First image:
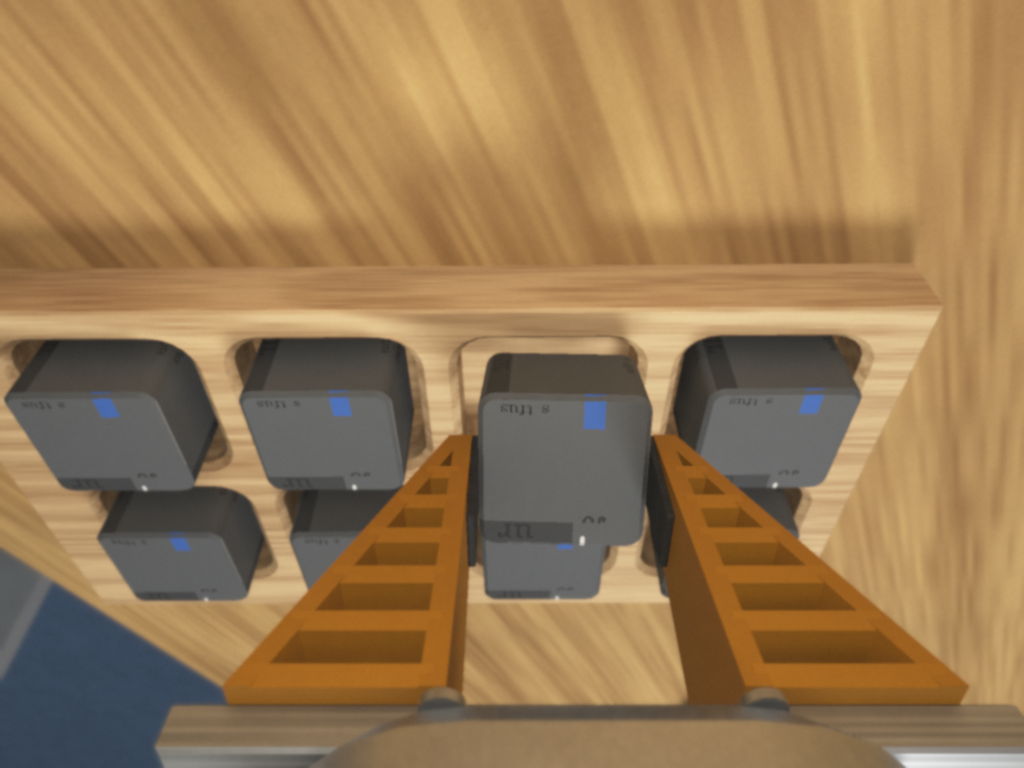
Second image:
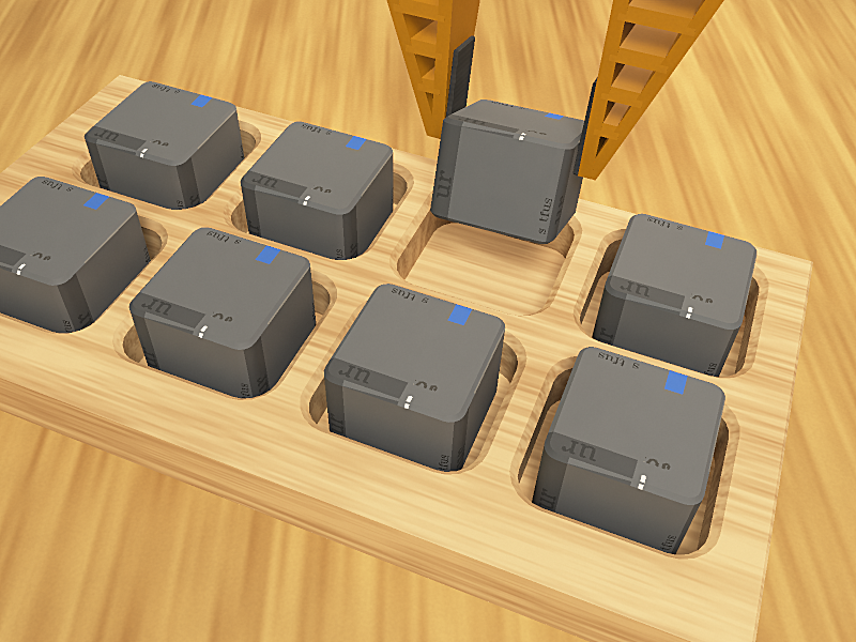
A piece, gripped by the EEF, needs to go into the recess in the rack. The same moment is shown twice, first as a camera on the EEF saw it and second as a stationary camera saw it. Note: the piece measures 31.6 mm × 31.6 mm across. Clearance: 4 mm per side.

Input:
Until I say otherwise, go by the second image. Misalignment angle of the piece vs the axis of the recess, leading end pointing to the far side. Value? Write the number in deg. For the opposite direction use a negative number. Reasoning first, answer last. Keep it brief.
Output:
If it were straight, the piece would be seen about 50° from end-on
It's seen about 72° from end-on
Its back end leans 72 - 50 = 22° to the far side, so its leading end points to the near side
So: -22
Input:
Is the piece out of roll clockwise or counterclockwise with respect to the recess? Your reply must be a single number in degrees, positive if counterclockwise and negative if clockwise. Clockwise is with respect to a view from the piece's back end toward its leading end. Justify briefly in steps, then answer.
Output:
Across its leading end, its midline runs from [450, 201] to [560, 228]
Matched to the recess, that would run from [450, 201] to [560, 228]
So it's rolled about 0°
So: 0
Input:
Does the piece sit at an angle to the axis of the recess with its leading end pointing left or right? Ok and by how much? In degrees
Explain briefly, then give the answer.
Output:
Leading end at [504, 214]
20 mm back along its center line: [518, 137]
If it were straight, that would be at [512, 150]
The difference has a component of 5.3 px right
At about 4.14 px/mm, that's 5.3 / 4.14 = 1.3 mm
Its back end leans asin(1.3 / 20) = 4° that way, so its leading end points left
So: 4° left
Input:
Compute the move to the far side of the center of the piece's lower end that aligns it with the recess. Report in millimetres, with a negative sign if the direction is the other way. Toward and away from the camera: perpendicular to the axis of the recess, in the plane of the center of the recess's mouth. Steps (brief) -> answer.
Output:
The second image: leading end at [504, 214], recess at [487, 244]
The first image: leading end at [559, 421], recess at [546, 409]
Let g be the gap along the axis, d the offset away from the second image's camera, and s the offset to the right in the second image
s ≈ 3.4 mm
In the second image it looks 7.9 mm out along the axis: 0.74 g + 0.67 d - 0.01 s = 7.9
In the first image it looks 2.7 mm out along the axis: 0.71 g - 0.69 d - 0.14 s = 2.7
Solving: g = 7.7 mm, d = 3.3 mm
So: -3.3
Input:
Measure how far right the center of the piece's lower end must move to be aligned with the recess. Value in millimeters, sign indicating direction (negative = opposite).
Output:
-3.4
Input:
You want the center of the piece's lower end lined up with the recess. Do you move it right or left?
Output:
Left
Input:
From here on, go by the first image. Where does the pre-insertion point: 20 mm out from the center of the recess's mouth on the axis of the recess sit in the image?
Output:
[549, 477]
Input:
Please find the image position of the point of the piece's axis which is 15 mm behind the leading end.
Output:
[561, 452]
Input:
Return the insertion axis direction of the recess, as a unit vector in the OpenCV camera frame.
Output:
[0.00, -0.68, 0.73]
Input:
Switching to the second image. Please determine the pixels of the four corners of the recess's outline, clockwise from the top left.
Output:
[444, 180], [581, 218], [538, 317], [387, 271]
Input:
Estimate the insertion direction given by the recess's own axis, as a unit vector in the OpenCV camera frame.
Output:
[-0.03, 0.68, 0.74]
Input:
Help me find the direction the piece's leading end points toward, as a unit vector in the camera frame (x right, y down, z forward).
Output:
[-0.13, 0.89, 0.44]
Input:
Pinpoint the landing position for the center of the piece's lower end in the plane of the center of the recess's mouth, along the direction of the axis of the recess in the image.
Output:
[502, 237]
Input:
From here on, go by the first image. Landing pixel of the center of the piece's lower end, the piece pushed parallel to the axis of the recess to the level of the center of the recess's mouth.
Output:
[557, 396]
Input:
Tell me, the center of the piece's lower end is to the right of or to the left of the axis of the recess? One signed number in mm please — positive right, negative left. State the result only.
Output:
2.8
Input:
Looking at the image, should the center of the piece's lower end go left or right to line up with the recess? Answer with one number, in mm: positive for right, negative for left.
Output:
-2.8
